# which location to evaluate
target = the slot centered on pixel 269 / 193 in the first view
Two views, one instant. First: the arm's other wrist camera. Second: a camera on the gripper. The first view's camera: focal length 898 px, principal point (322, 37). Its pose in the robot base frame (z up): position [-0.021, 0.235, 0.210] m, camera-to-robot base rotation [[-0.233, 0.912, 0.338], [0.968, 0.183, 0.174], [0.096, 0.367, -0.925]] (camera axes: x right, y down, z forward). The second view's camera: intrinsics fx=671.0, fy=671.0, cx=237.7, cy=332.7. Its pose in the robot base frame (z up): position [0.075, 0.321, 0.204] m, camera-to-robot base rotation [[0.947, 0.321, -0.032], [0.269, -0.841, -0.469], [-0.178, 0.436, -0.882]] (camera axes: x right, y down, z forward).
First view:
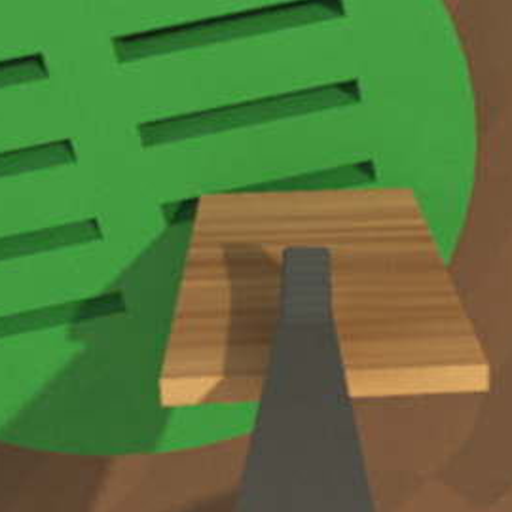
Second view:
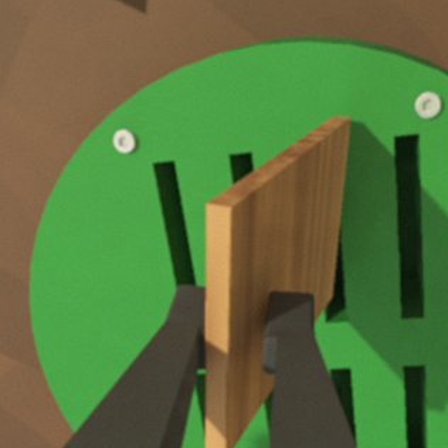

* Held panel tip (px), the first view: (306, 199)
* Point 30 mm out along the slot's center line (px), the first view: (275, 273)
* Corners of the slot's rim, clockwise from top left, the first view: (160, 204), (372, 159), (376, 182), (166, 226)
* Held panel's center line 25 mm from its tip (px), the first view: (311, 244)
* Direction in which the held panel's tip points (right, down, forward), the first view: [-0.06, -0.18, 0.98]
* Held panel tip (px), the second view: (333, 211)
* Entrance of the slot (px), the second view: (329, 238)
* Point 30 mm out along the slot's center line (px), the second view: (321, 280)
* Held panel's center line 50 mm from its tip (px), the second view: (268, 286)
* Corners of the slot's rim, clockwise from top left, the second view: (309, 145), (333, 143), (347, 322), (325, 323)
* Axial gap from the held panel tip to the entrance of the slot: 3 mm
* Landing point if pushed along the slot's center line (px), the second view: (333, 208)
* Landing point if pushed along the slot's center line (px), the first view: (305, 192)
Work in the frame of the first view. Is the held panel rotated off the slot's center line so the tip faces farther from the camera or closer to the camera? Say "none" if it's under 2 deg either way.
Farther
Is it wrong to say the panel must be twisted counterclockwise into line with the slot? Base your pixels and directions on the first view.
No
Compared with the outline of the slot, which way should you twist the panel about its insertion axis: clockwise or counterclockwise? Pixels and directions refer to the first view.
Twist it counterclockwise.
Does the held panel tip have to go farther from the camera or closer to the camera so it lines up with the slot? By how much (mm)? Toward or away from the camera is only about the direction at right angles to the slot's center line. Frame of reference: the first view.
Closer, 1 mm
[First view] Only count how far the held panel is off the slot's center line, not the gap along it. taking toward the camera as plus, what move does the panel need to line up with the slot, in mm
+1 mm
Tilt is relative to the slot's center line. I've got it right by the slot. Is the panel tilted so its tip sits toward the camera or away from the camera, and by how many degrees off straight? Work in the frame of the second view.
Tip toward the camera, 3°
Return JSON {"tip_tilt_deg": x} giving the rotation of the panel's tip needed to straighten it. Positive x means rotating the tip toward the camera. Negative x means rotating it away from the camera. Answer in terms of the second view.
{"tip_tilt_deg": -3}
